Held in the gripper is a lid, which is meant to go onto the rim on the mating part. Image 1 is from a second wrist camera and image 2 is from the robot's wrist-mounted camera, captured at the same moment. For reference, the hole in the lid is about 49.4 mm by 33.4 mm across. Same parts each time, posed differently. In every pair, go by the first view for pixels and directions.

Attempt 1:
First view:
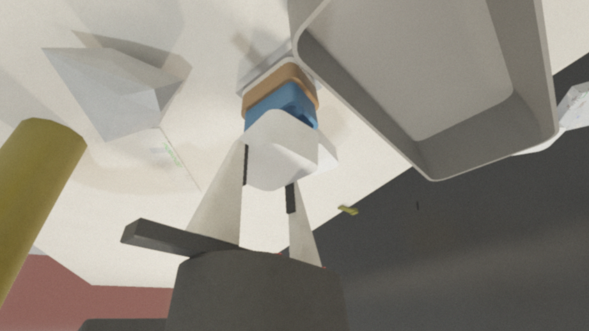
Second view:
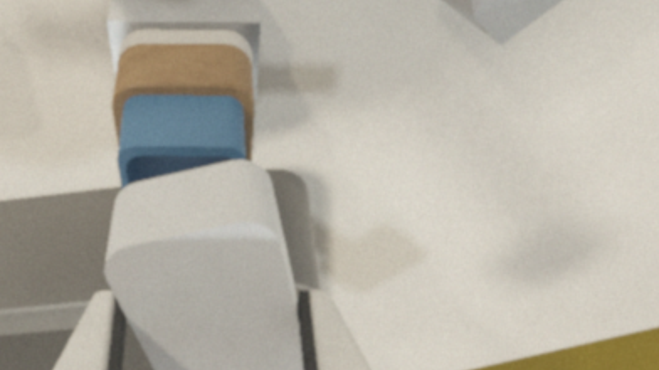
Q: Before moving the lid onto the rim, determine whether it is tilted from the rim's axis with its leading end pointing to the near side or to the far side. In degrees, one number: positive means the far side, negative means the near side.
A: -5
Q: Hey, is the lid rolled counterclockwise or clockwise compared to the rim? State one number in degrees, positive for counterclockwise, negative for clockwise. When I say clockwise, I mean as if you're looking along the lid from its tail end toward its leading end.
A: +14
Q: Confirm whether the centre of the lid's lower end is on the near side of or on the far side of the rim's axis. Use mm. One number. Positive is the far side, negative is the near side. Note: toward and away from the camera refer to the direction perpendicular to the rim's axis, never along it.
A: -5.8
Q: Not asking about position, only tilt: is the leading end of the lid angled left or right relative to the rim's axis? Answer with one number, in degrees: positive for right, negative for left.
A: +8
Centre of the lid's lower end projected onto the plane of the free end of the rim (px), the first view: (272, 124)
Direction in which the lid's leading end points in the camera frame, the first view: [0.12, -0.86, 0.49]

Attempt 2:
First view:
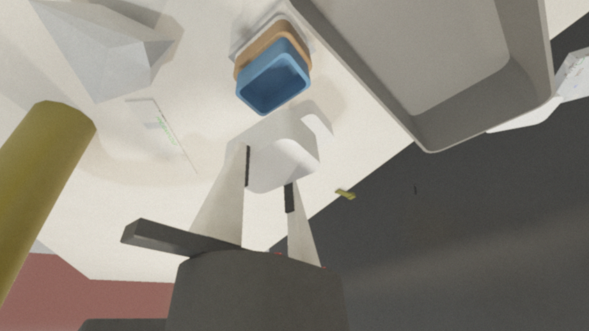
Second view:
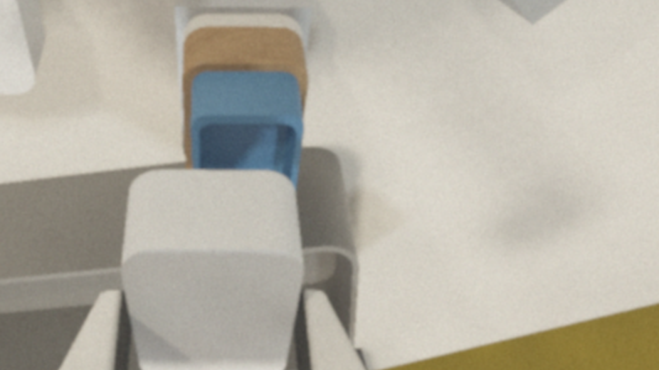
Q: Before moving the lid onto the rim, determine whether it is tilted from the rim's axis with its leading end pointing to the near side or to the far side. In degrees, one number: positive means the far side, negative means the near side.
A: 0
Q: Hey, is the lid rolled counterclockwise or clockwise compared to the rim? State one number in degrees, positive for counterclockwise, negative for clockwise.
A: 0
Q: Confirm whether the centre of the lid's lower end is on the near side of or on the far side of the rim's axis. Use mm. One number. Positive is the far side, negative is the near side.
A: +14.5
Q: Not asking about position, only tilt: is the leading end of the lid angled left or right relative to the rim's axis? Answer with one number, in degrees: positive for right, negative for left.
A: 0
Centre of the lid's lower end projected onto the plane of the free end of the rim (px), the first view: (269, 105)
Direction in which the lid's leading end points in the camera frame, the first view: [-0.02, -0.82, 0.57]

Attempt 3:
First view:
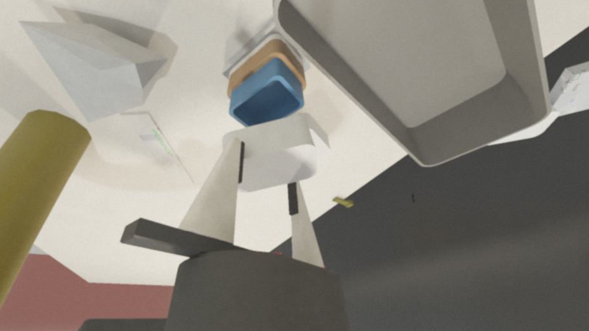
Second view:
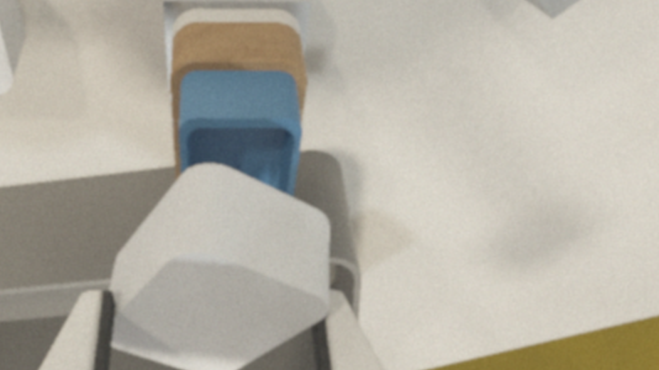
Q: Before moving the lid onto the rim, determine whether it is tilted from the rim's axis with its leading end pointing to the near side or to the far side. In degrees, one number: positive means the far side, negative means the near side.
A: -1
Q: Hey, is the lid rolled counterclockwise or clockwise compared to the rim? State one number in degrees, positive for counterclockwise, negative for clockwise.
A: -29
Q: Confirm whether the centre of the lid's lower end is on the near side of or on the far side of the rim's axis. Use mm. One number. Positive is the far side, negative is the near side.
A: +7.8
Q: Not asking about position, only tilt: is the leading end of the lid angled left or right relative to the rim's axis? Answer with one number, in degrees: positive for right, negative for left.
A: -8
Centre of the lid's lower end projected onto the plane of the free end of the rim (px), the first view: (267, 117)
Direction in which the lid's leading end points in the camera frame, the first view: [-0.16, -0.82, 0.55]
